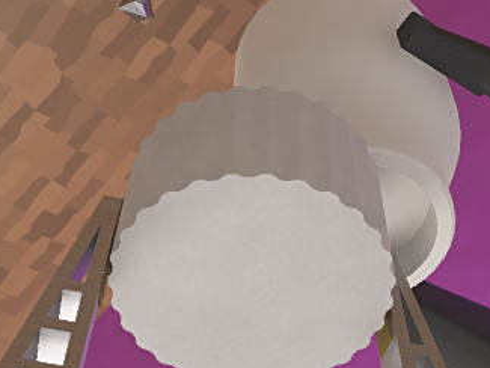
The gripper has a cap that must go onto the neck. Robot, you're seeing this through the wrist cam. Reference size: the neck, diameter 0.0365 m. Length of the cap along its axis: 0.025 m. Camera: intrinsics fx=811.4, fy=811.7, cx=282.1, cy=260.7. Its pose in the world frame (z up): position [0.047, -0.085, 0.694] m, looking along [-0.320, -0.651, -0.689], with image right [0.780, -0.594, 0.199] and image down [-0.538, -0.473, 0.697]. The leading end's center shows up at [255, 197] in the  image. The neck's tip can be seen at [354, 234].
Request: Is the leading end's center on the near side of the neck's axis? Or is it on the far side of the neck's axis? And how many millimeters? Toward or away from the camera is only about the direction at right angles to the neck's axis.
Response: 9.4 mm to the near side
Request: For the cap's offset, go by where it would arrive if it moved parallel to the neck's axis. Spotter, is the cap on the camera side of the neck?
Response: Yes
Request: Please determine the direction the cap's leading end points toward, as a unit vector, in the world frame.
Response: [0.10, -0.19, -0.98]
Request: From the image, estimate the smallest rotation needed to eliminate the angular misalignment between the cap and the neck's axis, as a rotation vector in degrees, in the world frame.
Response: [0, 0, 0]
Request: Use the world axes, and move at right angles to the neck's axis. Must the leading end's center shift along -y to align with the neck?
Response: Yes
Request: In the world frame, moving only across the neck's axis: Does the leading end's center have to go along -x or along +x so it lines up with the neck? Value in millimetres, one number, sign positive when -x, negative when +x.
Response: -8.7
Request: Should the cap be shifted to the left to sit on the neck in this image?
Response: No
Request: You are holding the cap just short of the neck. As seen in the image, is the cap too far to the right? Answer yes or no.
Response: No
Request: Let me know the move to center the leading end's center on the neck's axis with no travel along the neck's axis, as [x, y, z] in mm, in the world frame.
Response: [8.7, -17.2, 4.2]
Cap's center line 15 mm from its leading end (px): [253, 252]
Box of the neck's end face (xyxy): [259, 152, 451, 303]
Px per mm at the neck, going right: 5.5
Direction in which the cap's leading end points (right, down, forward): [-0.01, -0.65, 0.76]
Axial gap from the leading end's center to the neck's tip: 0.1 mm
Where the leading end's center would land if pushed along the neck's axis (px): [255, 196]
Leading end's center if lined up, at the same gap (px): [354, 234]
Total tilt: 0°
